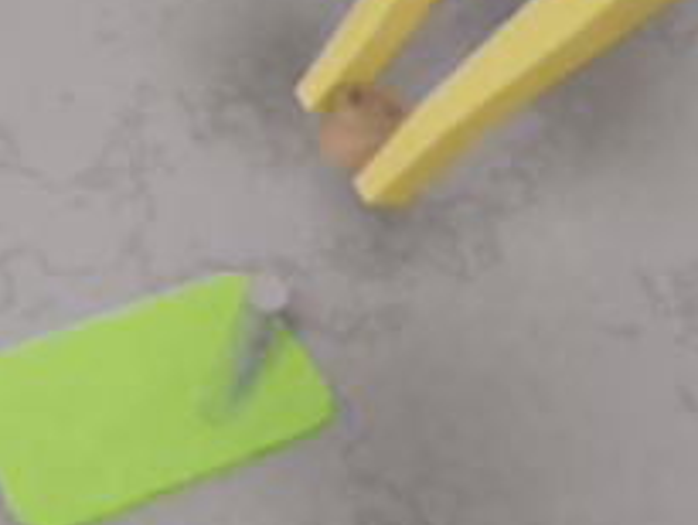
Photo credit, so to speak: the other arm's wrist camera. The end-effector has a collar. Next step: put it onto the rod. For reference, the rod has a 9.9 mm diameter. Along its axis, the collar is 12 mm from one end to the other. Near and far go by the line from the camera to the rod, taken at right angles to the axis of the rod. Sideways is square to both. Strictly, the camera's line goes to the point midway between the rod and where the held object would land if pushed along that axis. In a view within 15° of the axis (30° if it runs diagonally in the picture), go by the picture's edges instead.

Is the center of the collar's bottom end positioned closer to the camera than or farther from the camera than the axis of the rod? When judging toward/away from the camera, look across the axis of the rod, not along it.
farther

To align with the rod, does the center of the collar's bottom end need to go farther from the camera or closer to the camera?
closer

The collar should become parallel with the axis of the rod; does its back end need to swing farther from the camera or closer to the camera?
closer

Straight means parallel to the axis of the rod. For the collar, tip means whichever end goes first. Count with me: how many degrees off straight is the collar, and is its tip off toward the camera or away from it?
17 degrees, toward the camera.
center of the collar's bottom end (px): (355,152)
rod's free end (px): (266,292)
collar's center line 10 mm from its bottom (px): (371,112)
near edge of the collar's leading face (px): (346,171)
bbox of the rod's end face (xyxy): [245, 273, 287, 310]
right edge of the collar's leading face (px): (395,168)
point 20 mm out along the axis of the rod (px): (288,241)
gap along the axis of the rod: 51 mm
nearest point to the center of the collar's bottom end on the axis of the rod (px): (325,154)
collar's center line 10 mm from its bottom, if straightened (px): (369,120)
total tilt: 17°
